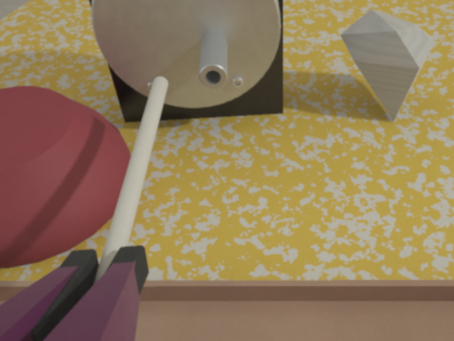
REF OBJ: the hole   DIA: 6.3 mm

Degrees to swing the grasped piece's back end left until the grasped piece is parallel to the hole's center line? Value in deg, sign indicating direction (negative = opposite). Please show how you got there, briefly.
Leading end at [160, 83]
50 mm back along its center line: [139, 162]
If it were straight, that would be at [147, 167]
The difference has a component of 8.6 px left
At about 3.06 px/mm, that's 8.6 / 3.06 = 2.8 mm
Its back end leans asin(2.8 / 50) = 3° that way, so its leading end points right
Final answer: -3

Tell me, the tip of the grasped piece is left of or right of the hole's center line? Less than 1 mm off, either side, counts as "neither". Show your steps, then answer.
Leading end at [160, 83], hole at [213, 77]
Gap along the axis ≈ 0.3 mm
Pushed straight in, it lands at [160, 82]
Its miss has a component of 51.6 px left
Scale that way ≈ 2.5 px/mm
Offset = 51.6 / 2.5 = 20.6 mm
Final answer: left

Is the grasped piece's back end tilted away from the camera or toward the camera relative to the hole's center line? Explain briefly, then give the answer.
If it were straight, the grasped piece would be seen about 34° from end-on
It's seen about 33° from end-on
Its back end leans 34 - 33 = 1° toward the camera, so its leading end points away from the camera
Final answer: toward

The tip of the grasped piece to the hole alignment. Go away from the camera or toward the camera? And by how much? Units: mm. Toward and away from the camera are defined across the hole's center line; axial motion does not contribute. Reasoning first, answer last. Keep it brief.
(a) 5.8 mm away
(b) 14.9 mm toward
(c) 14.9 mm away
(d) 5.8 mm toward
Leading end at [160, 83], hole at [213, 77]
Gap along the axis ≈ 0.3 mm
Pushed straight in, it lands at [160, 82]
Its miss has a component of 12.2 px away from the camera
Scale that way ≈ 2.12 px/mm
Offset = 12.2 / 2.12 = 5.8 mm
Final answer: d

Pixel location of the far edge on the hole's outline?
[212, 84]

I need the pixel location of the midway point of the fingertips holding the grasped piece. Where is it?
[110, 262]

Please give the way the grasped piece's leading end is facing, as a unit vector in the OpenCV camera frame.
[0.01, -0.71, 0.70]
